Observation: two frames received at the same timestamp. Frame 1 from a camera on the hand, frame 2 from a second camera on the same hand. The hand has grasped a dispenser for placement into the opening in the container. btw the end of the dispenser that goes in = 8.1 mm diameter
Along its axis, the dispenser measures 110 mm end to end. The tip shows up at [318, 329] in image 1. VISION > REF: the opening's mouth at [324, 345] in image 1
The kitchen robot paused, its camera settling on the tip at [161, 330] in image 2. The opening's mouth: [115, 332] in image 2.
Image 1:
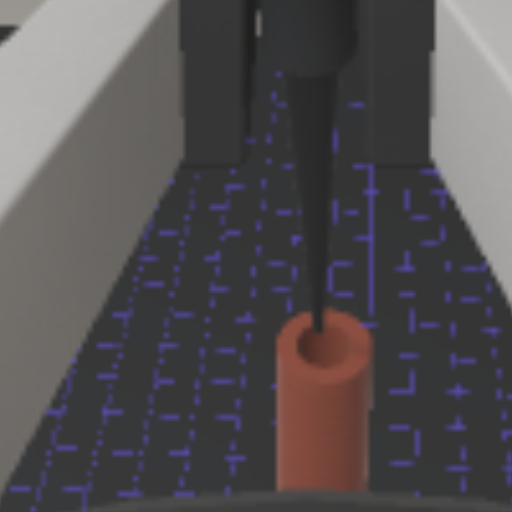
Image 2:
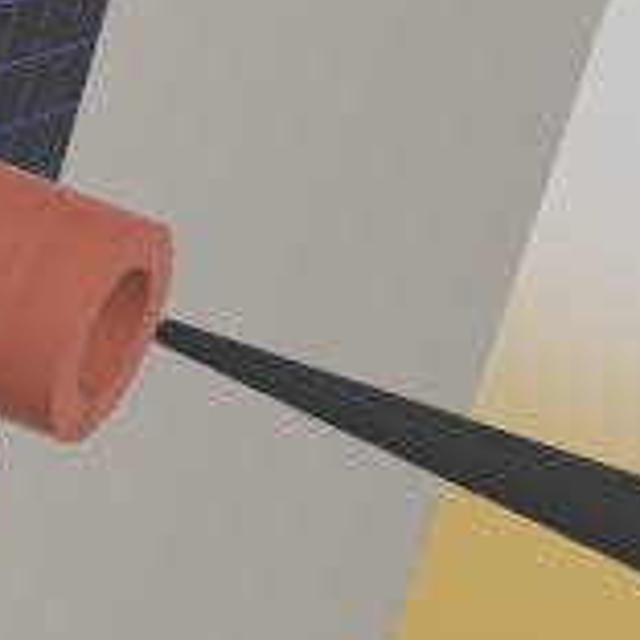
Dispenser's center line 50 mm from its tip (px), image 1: [310, 73]
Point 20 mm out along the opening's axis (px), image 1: [326, 238]
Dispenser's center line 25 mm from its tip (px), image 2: [548, 485]
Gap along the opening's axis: 2.4 mm
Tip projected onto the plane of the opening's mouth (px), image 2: [123, 316]
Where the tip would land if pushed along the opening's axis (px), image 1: [318, 342]
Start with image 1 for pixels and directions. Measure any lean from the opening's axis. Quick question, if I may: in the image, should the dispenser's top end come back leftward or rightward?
It should come back 2° rightward.
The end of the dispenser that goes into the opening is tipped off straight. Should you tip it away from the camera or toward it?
toward
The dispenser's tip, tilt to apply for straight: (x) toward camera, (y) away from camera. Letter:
x
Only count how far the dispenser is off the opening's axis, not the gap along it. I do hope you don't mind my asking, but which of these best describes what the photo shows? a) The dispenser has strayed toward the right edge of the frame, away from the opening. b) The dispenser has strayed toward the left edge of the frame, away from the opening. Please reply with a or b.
b
